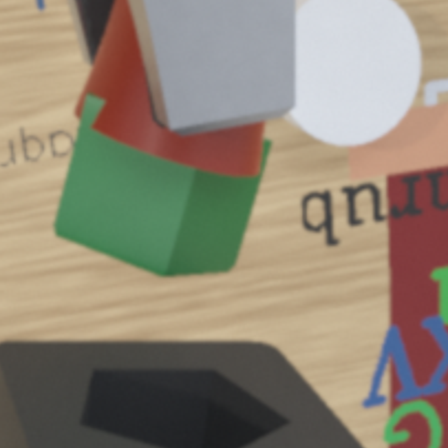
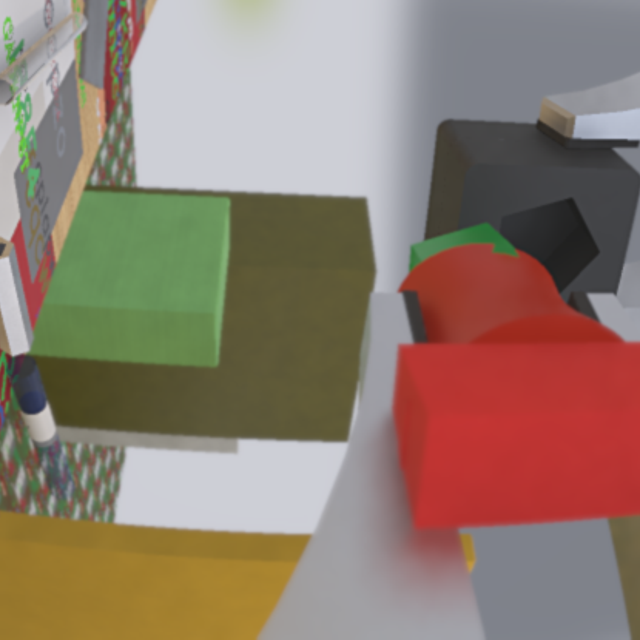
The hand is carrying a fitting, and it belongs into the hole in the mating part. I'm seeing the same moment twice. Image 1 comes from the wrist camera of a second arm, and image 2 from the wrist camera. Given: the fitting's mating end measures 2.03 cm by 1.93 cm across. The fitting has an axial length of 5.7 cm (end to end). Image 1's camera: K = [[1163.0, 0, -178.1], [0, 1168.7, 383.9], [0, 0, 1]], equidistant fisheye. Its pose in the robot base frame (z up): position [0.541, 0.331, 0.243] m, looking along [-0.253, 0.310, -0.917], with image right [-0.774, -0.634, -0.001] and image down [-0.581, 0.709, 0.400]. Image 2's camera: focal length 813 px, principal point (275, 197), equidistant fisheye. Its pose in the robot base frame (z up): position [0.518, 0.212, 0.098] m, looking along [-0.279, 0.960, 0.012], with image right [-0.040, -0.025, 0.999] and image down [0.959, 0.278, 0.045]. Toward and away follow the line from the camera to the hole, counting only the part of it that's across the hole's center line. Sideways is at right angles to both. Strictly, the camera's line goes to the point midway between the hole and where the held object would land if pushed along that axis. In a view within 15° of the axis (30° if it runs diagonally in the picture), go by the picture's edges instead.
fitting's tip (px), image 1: (136, 244)
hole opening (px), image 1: (178, 407)
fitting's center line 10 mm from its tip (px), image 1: (161, 153)
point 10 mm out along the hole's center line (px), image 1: (191, 307)
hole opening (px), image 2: (544, 251)
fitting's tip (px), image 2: (458, 282)
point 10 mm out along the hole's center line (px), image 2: (562, 279)
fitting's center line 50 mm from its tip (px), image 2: (570, 432)
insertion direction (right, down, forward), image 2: [-0.01, -0.39, 0.92]
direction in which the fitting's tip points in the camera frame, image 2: [-0.02, -0.22, 0.98]
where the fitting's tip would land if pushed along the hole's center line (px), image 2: (446, 253)
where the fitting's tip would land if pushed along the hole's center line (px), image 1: (127, 335)

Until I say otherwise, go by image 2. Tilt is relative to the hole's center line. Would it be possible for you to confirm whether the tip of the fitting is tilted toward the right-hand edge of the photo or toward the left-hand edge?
It is tilted toward the left-hand edge.

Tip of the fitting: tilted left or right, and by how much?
Left by 6°

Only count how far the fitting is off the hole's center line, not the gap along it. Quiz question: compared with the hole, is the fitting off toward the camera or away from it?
Toward it

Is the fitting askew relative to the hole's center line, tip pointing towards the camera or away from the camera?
away

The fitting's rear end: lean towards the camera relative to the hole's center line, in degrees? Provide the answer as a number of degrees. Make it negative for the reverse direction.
9
